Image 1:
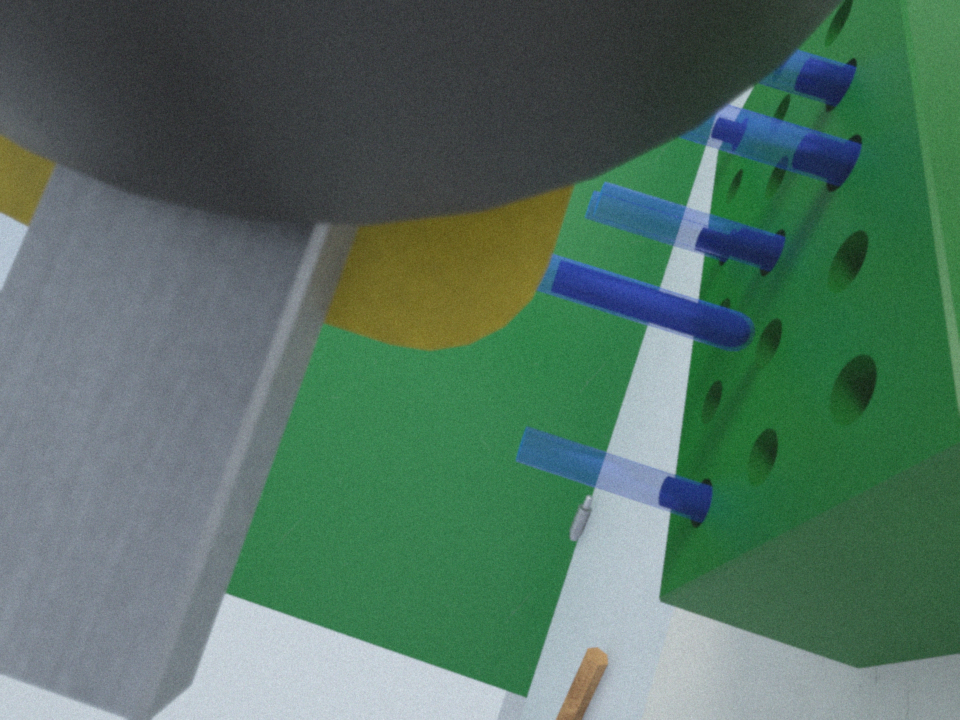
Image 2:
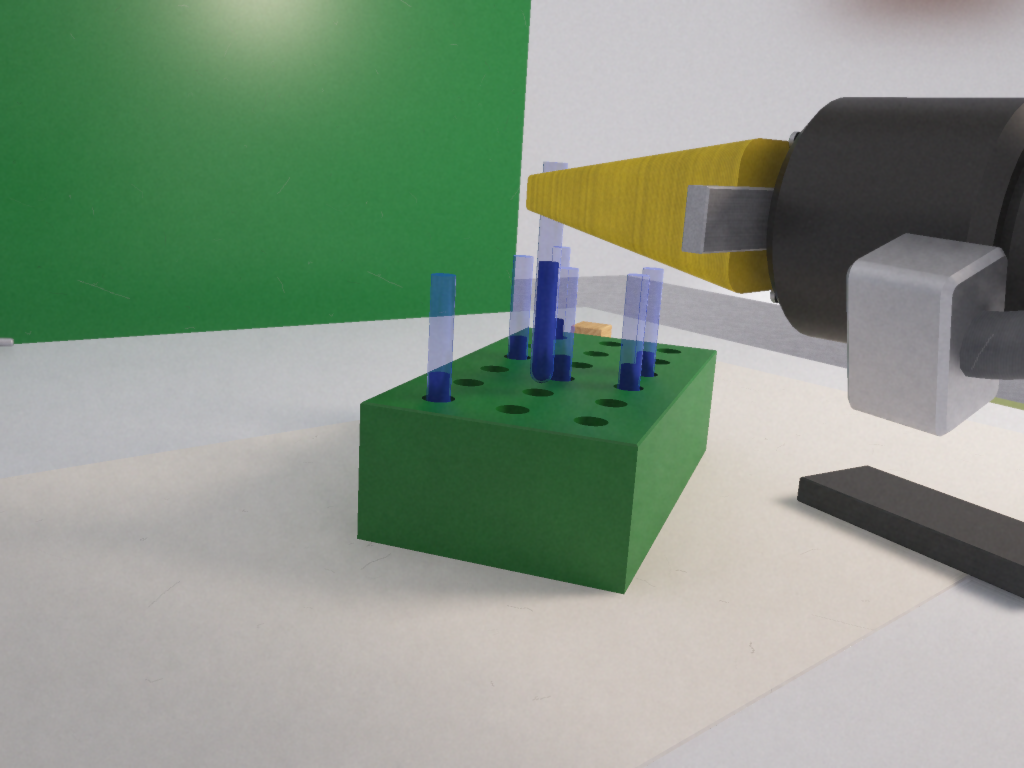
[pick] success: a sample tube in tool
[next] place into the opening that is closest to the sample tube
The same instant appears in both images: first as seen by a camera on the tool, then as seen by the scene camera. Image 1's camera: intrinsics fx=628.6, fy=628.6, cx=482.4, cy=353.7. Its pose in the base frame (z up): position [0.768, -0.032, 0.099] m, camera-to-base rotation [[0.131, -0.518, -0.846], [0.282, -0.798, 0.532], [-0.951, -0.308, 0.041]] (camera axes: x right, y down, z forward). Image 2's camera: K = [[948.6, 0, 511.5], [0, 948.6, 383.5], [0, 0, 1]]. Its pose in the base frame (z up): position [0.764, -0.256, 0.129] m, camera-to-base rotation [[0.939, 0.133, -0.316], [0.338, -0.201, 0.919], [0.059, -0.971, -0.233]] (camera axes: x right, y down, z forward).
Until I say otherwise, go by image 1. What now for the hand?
It's lined up and straight, so guide it straight in.
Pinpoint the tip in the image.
(752, 337)
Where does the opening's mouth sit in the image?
(767, 344)
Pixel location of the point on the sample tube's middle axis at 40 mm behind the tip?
(567, 279)
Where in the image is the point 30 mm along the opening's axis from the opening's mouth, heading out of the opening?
(629, 300)
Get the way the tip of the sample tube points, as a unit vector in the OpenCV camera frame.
[0.95, 0.31, -0.04]
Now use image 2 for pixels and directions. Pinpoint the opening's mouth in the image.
(538, 392)
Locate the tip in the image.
(540, 382)
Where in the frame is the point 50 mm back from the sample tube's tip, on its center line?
(550, 240)
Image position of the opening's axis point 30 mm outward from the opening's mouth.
(543, 309)
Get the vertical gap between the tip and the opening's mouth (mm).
3.8 mm
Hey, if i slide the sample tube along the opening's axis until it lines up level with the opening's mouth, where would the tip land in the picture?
(540, 393)
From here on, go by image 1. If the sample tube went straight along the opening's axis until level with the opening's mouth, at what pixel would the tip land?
(770, 343)
